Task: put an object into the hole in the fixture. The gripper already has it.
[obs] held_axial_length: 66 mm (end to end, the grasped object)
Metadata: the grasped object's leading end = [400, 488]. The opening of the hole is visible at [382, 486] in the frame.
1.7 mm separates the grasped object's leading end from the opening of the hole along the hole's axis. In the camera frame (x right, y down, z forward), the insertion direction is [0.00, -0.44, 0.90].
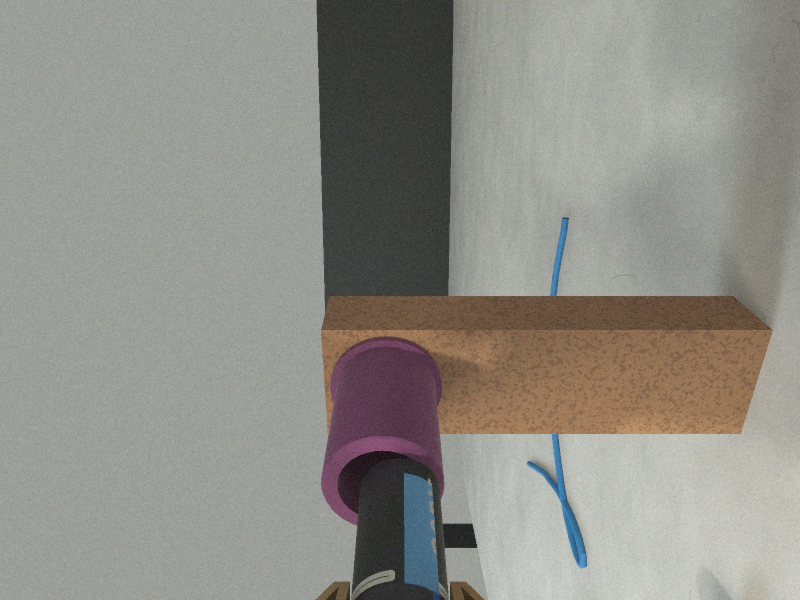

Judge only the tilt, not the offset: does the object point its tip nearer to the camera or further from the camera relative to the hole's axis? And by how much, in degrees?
0°

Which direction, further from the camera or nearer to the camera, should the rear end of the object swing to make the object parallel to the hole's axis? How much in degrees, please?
0°

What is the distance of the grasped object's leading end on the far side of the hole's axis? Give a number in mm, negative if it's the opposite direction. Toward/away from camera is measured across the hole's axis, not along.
-1.2

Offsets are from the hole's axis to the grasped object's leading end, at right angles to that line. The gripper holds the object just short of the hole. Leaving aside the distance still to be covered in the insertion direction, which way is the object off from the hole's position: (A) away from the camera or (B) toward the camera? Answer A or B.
B

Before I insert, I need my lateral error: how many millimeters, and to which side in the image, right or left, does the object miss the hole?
4.0 mm, right

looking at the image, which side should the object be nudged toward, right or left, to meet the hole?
left
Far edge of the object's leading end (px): [399, 517]
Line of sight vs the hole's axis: 43°
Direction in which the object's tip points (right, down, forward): [0.00, -0.44, 0.90]
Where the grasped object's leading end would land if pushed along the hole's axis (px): [400, 482]
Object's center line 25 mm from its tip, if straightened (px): [400, 581]
